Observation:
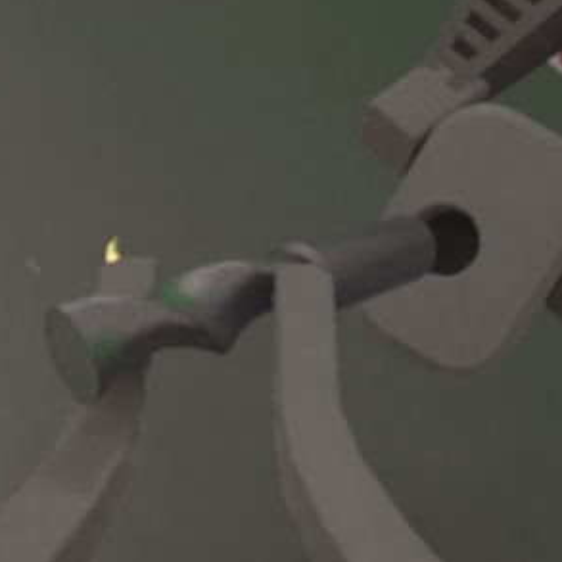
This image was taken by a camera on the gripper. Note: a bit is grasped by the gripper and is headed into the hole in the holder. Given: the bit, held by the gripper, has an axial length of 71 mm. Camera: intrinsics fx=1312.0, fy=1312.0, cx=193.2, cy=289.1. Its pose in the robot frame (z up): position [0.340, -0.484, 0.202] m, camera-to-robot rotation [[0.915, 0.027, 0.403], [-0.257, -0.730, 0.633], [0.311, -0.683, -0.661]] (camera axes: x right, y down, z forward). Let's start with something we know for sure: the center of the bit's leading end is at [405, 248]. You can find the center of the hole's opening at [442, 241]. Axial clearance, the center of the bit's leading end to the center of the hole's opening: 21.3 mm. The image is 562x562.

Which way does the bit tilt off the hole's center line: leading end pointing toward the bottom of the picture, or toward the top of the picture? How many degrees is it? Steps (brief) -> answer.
Leading end at [405, 248]
50 mm back along its center line: [204, 313]
If it were straight, that would be at [340, 236]
The difference has a component of 76.8 px toward the bottom of the picture
At about 11.09 px/mm, that's 76.8 / 11.09 = 6.9 mm
Its rear end leans asin(6.9 / 50) = 8° that way, so its leading end points toward the top of the picture
Final answer: 8° up
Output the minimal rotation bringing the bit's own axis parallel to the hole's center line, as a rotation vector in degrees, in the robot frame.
[-7, 14, 7]
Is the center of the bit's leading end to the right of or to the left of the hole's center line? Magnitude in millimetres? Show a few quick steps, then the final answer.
Leading end at [405, 248], hole at [442, 241]
Gap along the axis ≈ 21.3 mm
Pushed straight in, it lands at [422, 251]
Its miss has a component of 19.9 px to the left
Scale that way ≈ 7.23 px/mm
Offset = 19.9 / 7.23 = 2.8 mm
Final answer: 2.8 mm left
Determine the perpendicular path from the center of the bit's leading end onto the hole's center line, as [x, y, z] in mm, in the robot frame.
[2.1, -0.1, 2.3]
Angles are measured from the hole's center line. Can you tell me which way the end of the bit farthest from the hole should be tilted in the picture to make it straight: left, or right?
Right
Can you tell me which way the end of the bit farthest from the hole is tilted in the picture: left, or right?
Left
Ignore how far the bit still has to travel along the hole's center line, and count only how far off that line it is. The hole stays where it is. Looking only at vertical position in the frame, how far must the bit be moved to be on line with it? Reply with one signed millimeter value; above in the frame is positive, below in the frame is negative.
+1.4 mm
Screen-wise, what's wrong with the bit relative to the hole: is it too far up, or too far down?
It's too far down on the screen.
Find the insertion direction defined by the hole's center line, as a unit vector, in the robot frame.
[0.63, 0.55, -0.55]
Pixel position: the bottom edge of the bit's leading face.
[406, 275]
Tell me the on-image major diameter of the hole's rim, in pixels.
73
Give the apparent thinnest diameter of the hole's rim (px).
72
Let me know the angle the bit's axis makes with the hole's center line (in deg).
17
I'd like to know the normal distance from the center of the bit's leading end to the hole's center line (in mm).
3.1
